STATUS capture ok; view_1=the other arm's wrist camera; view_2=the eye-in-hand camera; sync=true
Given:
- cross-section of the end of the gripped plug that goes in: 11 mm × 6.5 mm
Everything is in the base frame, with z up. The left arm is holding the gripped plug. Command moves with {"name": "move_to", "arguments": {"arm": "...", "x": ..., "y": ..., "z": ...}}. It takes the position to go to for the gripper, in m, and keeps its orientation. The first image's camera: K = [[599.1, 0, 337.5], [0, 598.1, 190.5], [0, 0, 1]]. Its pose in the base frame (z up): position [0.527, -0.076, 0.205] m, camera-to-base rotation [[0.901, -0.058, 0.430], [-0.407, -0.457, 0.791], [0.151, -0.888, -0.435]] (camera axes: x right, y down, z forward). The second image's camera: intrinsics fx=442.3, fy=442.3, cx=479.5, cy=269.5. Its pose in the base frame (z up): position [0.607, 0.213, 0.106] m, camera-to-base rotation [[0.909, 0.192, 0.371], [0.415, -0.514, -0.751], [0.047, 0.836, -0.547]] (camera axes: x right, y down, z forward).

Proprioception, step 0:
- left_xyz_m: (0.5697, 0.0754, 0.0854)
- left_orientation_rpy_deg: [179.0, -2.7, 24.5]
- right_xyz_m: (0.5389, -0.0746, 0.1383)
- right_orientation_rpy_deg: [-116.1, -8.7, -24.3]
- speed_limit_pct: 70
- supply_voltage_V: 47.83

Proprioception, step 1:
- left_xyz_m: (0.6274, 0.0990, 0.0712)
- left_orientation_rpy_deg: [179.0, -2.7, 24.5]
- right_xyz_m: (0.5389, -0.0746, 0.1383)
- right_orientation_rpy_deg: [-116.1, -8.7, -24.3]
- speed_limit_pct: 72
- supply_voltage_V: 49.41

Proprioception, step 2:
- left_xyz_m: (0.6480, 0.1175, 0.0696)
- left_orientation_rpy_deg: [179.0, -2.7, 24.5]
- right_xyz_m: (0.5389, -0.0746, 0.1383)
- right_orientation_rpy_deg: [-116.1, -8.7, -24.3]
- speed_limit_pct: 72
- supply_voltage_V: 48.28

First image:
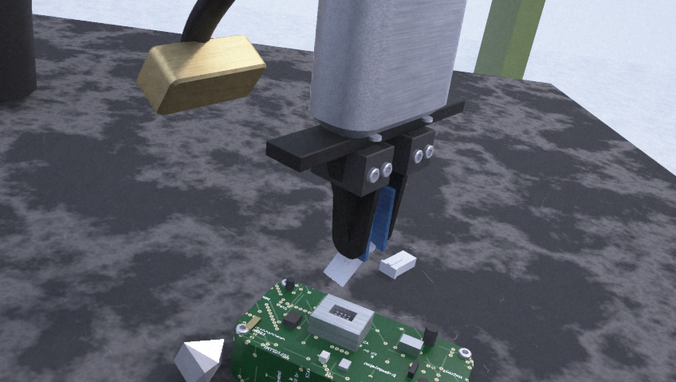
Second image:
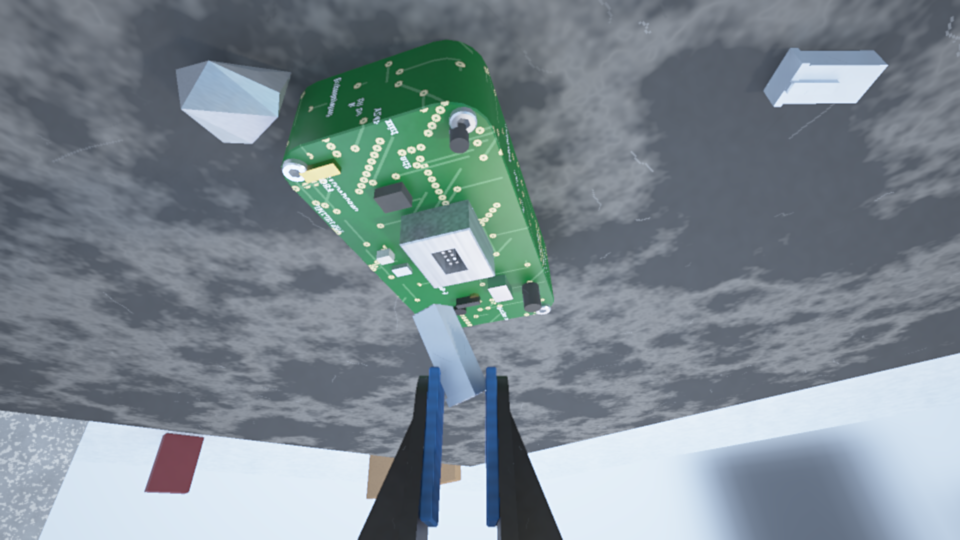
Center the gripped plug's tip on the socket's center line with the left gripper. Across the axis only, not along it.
{"name": "move_to", "arguments": {"arm": "left", "x": 0.6541, "y": 0.1143, "z": 0.0696}}
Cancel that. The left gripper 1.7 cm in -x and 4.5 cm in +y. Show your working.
Now at (0.6480, 0.1175, 0.0696)
Move by (-0.0170, 0.0450, 0.0000)
x: 0.6480 - 0.0170 = 0.6310
y: 0.1175 + 0.0450 = 0.1625
z: 0.0696 + 0.0000 = 0.0696
Answer: {"name": "move_to", "arguments": {"arm": "left", "x": 0.6310, "y": 0.1625, "z": 0.0696}}
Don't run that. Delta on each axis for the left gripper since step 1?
(0.0206, 0.0185, -0.0016)
